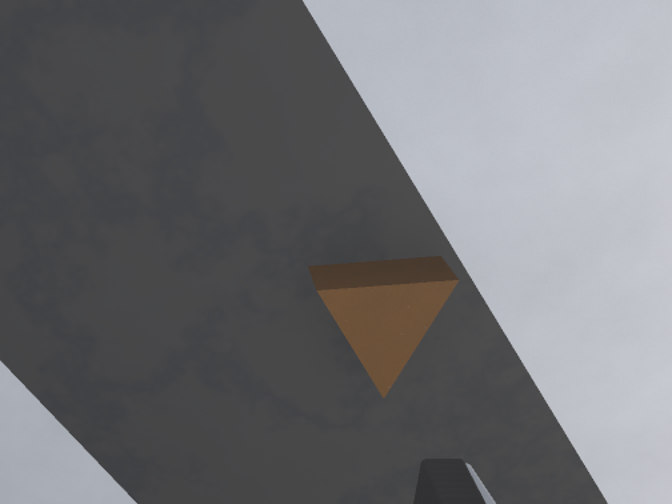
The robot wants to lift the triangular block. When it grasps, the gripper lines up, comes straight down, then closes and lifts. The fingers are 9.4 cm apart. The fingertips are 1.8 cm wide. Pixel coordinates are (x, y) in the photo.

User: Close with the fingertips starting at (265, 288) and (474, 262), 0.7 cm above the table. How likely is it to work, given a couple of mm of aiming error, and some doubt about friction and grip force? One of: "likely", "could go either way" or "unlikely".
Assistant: likely
